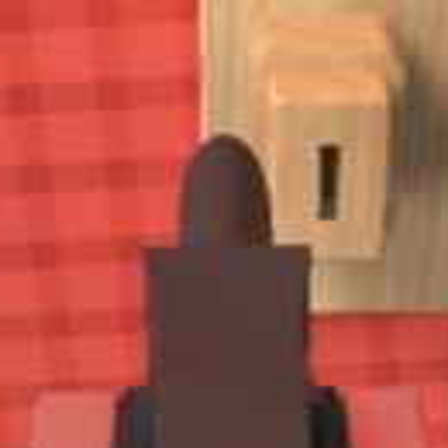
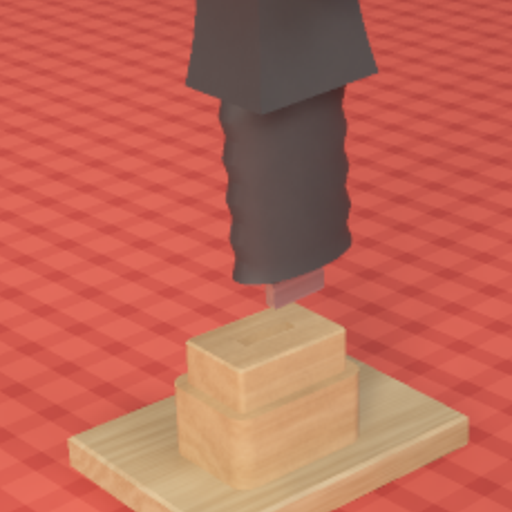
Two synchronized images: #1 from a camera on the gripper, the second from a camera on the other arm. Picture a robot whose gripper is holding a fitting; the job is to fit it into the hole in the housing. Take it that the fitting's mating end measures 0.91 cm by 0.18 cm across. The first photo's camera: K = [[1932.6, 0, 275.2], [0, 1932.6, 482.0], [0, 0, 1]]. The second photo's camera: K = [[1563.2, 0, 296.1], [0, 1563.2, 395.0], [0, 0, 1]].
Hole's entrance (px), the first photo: [329, 182]
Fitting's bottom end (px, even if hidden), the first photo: [224, 198]
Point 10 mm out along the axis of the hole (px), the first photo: [334, 224]
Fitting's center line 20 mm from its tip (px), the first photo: [226, 282]
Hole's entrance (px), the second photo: [266, 333]
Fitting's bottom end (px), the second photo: [295, 297]
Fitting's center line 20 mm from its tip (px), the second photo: [287, 163]
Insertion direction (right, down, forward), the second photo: [0.01, 0.87, 0.49]
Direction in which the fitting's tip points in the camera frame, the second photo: [0.06, 0.85, 0.52]
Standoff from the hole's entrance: 12 mm
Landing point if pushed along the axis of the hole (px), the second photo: [296, 371]
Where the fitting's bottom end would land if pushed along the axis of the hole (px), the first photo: [223, 148]

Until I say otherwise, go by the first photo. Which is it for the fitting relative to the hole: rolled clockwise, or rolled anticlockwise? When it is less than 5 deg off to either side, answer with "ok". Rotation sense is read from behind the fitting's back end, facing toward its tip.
ok

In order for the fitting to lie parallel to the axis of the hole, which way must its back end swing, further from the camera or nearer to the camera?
Further

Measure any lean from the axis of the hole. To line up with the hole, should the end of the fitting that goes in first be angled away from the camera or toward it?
toward

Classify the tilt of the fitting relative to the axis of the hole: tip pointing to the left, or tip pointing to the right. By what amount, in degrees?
0 deg

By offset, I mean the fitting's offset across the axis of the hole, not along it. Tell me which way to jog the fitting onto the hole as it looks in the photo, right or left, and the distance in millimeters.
Right, 12 millimeters

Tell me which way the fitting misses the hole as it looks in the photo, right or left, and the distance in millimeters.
Left, 12 millimeters

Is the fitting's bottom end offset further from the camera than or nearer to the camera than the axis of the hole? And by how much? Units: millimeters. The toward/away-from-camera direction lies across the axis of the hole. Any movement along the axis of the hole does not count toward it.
5 mm nearer

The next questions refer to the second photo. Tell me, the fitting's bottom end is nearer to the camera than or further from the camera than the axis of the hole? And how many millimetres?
12 mm nearer

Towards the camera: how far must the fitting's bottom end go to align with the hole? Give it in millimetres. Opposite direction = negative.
-12
